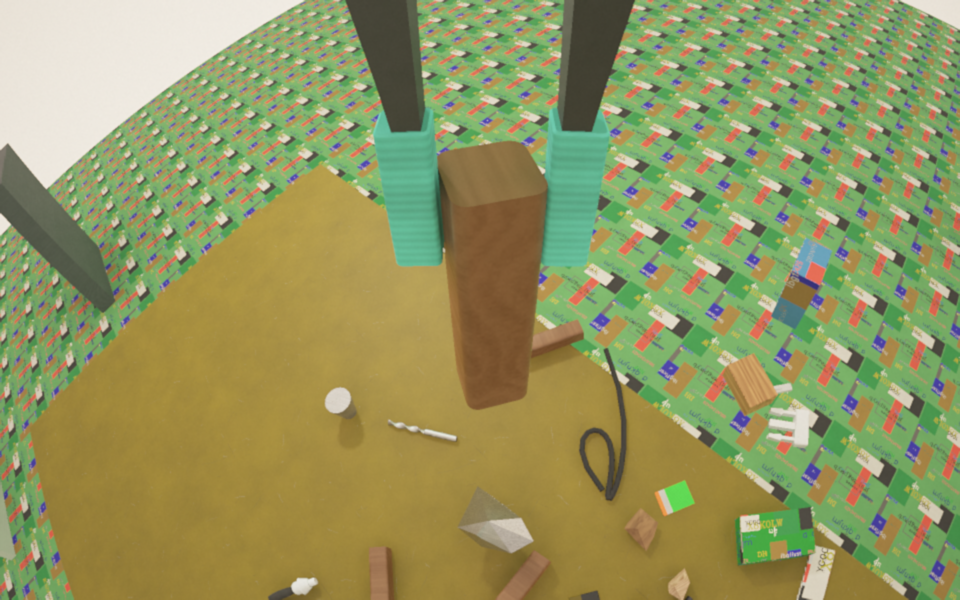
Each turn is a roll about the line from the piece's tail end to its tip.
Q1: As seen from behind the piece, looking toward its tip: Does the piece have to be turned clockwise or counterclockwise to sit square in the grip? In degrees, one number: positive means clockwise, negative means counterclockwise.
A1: 16

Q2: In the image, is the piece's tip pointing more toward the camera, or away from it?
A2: Away
